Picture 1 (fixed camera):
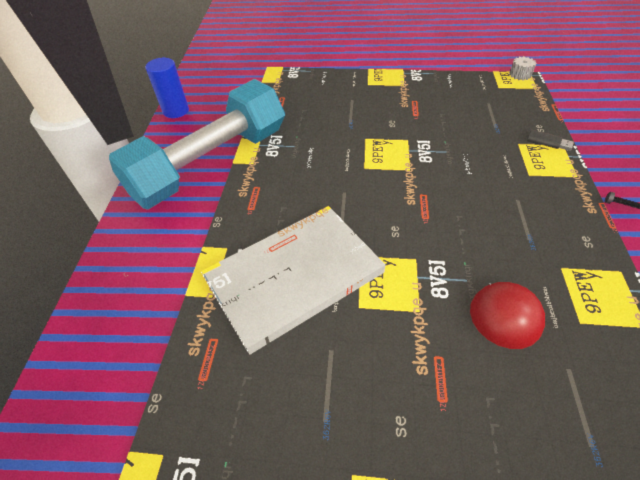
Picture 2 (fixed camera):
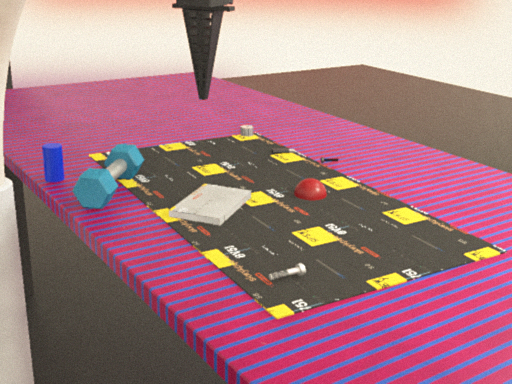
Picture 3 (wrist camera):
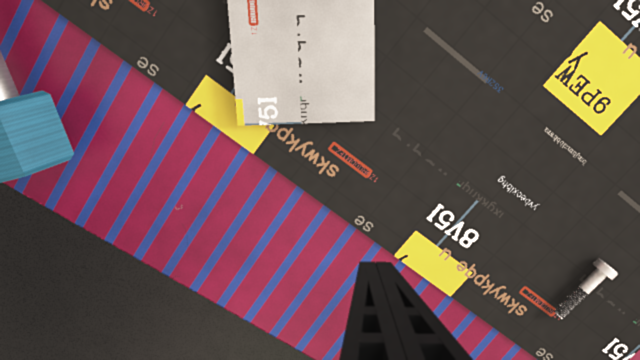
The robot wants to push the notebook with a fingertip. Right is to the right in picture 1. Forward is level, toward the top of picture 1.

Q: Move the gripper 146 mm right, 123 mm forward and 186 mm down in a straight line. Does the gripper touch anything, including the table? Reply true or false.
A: false
